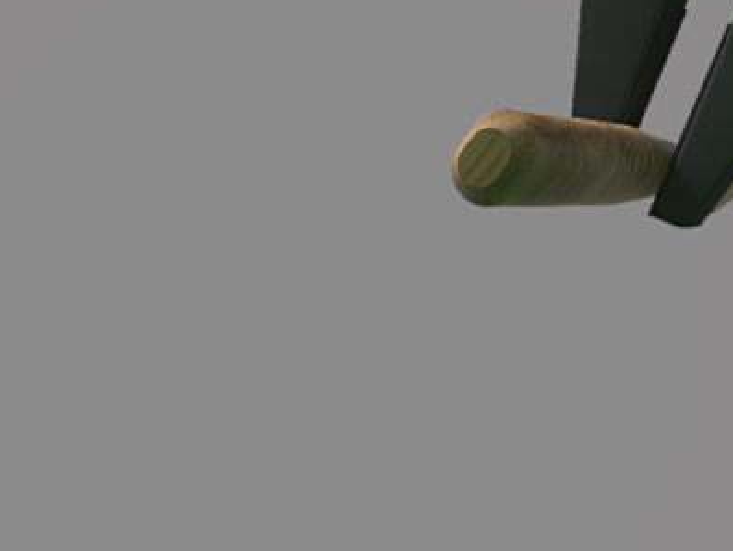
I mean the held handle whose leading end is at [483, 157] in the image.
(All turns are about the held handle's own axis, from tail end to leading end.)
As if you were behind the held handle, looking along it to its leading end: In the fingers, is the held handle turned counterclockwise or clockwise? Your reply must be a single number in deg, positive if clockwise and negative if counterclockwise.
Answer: -18

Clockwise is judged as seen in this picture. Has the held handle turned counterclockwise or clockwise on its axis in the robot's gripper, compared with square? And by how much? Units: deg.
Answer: 18 degrees clockwise

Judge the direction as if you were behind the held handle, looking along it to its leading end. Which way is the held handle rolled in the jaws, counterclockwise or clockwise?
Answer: Counterclockwise

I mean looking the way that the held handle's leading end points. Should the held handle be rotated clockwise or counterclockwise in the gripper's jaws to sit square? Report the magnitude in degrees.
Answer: 18 degrees clockwise
